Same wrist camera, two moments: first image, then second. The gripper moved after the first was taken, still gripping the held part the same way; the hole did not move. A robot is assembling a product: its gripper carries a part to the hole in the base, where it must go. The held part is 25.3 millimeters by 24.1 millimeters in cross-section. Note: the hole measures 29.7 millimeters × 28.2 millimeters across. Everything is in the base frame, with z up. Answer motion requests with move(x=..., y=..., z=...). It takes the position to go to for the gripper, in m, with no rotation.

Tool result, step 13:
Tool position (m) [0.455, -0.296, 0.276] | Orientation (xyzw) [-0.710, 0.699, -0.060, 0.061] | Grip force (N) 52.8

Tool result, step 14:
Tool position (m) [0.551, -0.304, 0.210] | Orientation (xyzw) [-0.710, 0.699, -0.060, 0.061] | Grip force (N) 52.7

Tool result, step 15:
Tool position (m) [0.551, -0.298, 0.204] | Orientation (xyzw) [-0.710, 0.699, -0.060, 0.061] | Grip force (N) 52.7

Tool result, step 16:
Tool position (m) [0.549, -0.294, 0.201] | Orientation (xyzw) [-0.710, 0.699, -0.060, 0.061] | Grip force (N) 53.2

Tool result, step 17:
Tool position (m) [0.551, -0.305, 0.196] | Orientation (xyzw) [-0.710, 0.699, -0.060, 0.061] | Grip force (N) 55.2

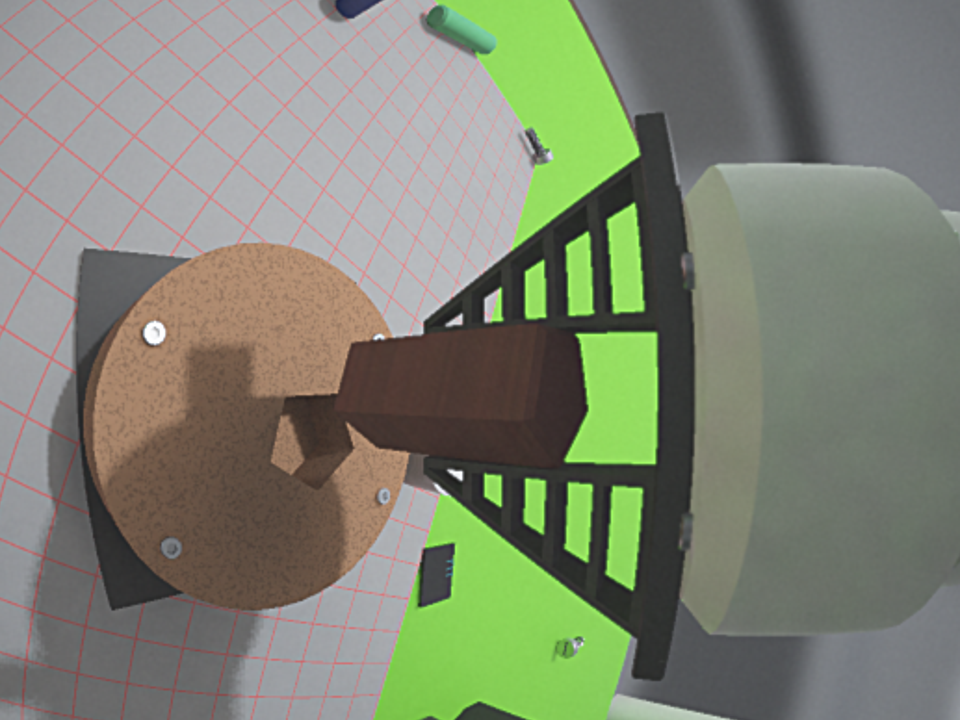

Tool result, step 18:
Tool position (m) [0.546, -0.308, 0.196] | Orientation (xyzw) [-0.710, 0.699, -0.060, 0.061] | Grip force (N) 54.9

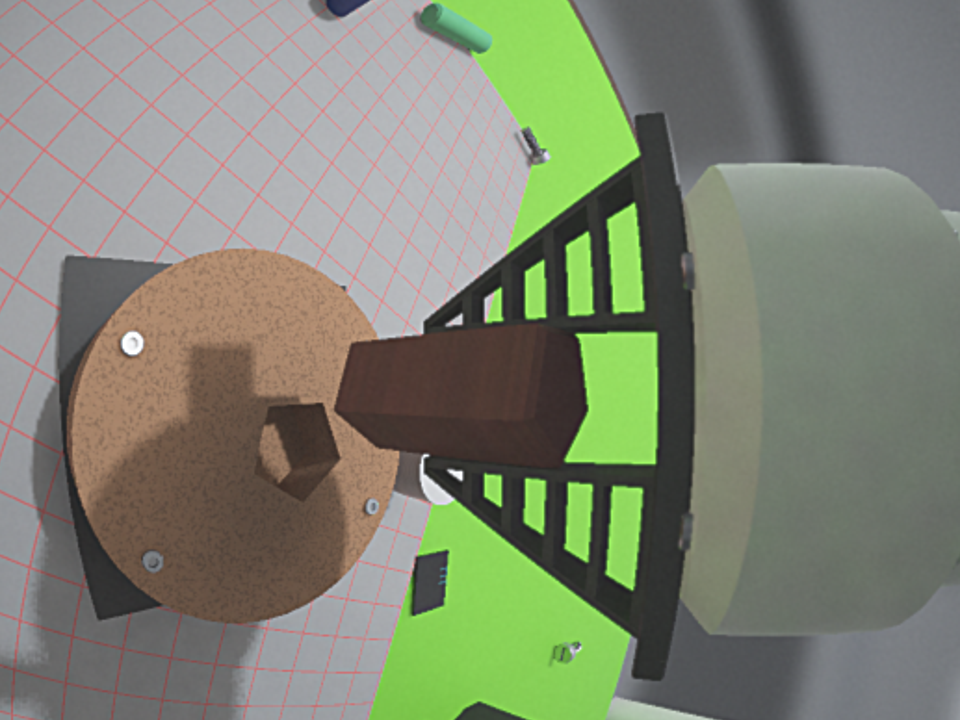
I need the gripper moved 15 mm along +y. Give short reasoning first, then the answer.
Now at [0.546, -0.308, 0.196]
Move by [0.000, 0.015, 0.000]
x: 0.546 + 0.000 = 0.546
y: -0.308 + 0.015 = -0.293
z: 0.196 + 0.000 = 0.196
Answer: move(x=0.546, y=-0.293, z=0.196)
